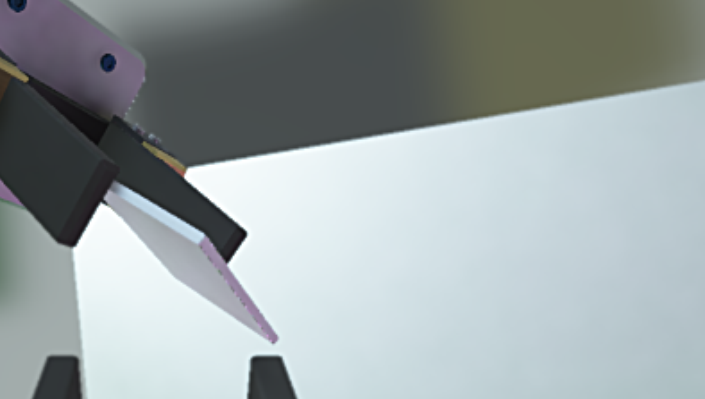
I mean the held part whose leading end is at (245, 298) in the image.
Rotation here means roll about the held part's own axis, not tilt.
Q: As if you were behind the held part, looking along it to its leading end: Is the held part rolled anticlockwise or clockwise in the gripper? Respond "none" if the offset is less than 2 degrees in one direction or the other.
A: Anticlockwise
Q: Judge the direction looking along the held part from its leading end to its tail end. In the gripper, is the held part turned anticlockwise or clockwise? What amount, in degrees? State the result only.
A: Clockwise, 19 degrees
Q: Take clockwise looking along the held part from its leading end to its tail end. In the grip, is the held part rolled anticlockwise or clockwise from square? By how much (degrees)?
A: Clockwise, 19 degrees
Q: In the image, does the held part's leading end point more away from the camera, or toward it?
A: Toward
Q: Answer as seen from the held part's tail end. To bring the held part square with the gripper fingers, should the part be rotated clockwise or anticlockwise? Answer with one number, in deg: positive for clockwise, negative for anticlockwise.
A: 19
